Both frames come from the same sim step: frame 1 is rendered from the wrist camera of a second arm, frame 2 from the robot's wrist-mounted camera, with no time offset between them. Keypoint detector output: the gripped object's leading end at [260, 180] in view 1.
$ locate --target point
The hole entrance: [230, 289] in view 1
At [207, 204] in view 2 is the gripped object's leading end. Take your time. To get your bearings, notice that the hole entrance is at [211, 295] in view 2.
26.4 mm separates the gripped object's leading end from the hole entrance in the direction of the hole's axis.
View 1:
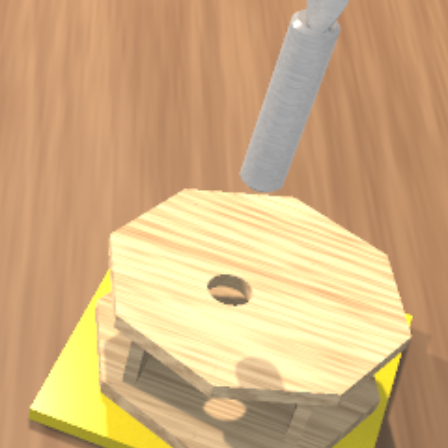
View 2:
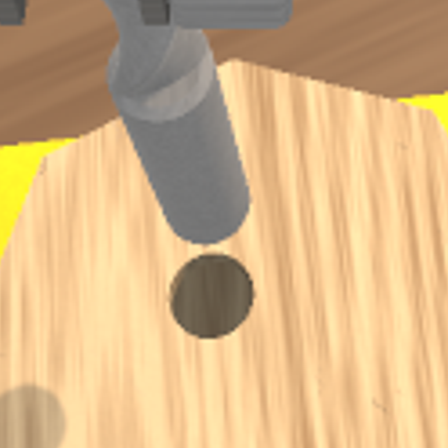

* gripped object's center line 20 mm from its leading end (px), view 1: [291, 93]
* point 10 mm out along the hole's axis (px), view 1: [241, 253]
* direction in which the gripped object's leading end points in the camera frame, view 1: [-0.11, 0.61, 0.78]
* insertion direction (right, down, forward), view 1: [-0.09, 0.64, 0.76]
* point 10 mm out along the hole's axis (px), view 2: [203, 267]
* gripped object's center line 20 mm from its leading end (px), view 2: [182, 132]
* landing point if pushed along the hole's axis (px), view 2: [228, 285]
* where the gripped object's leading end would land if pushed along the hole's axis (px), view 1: [228, 282]

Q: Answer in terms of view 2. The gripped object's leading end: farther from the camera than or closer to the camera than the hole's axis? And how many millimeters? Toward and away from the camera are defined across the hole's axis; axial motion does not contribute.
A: 0.5 mm farther

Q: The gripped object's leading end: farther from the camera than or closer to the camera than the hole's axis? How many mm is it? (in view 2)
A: 0.5 mm farther

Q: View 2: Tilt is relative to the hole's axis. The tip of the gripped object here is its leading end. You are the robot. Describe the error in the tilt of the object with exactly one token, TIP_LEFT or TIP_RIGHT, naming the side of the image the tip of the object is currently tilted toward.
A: TIP_RIGHT

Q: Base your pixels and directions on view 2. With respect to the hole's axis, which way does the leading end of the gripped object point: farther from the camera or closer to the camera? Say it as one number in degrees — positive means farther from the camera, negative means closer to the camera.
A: 1

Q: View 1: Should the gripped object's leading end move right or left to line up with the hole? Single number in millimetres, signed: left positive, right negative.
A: -0.7

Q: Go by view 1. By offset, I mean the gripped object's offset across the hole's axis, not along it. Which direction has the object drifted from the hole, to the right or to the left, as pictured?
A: It has drifted to the left.

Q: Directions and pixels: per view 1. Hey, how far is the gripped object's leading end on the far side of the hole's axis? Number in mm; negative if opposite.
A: 2.1

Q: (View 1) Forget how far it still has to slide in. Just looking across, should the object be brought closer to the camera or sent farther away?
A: closer
